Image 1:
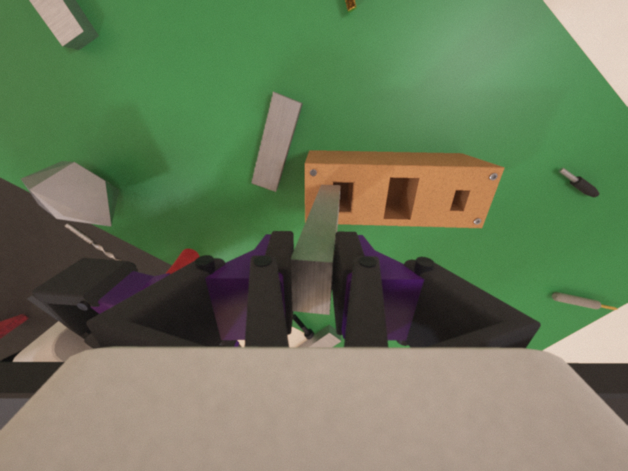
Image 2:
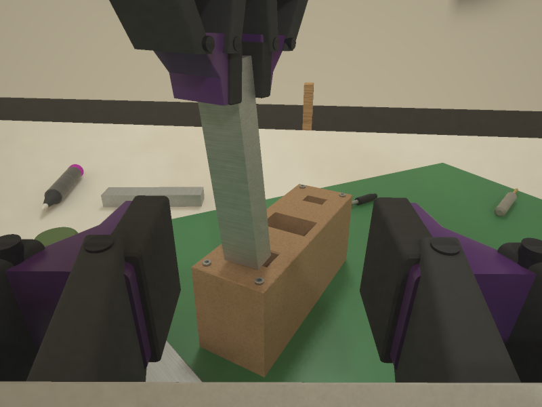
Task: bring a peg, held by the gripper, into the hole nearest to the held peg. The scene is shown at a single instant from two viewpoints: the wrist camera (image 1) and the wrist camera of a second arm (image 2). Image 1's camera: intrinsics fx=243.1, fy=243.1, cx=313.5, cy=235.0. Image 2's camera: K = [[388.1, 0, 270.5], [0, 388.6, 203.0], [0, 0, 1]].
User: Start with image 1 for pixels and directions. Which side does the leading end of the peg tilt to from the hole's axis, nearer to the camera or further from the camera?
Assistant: Further

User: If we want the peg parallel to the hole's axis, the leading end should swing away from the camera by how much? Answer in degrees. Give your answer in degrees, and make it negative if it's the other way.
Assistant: -3

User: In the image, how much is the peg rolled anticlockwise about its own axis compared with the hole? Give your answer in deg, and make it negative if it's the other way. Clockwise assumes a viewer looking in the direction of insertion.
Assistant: 0

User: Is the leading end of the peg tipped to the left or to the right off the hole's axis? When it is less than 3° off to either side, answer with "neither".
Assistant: Right

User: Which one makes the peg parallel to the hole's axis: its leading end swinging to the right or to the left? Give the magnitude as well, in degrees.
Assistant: Left, 4°

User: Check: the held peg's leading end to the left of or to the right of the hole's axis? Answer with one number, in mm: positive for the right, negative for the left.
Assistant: -8

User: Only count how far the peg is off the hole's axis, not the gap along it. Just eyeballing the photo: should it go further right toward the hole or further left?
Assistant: It should go further right.
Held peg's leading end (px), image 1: (330, 199)
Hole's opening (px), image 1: (342, 197)
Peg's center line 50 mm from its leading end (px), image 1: (323, 230)
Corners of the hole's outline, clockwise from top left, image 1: (333, 182), (353, 182), (351, 212), (331, 212)
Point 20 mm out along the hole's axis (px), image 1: (344, 209)
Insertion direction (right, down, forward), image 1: [0.04, -0.47, 0.88]
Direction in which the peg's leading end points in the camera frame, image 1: [0.12, -0.42, 0.90]
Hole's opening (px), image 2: (255, 254)
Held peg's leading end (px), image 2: (247, 257)
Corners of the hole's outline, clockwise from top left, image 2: (231, 254), (245, 243), (278, 253), (266, 266)
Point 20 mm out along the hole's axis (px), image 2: (254, 220)
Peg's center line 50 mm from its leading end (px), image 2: (235, 165)
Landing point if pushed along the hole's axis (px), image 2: (247, 262)
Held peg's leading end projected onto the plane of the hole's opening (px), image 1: (330, 198)
